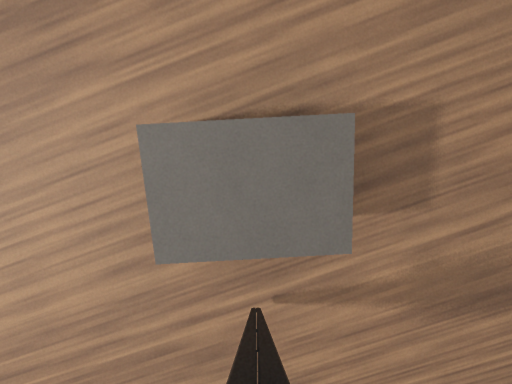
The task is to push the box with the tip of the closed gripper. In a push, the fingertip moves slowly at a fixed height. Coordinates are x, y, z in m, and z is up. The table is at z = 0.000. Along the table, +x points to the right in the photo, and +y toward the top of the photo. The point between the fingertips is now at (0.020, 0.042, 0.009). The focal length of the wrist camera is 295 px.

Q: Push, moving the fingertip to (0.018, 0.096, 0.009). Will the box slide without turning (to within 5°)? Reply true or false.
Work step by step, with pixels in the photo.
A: The push goes from (256, 310) to (251, 209).
In the photo, it goes mostly up.
The center of mass is at (250, 181). Projected to the push's height, it's at (250, 176).
The push's line passes through the center of mass.
Pushing up, through the center of mass, slides it with almost no turn.
Answer: true

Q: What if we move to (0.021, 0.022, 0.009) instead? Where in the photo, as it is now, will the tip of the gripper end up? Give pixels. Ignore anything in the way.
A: (258, 343)
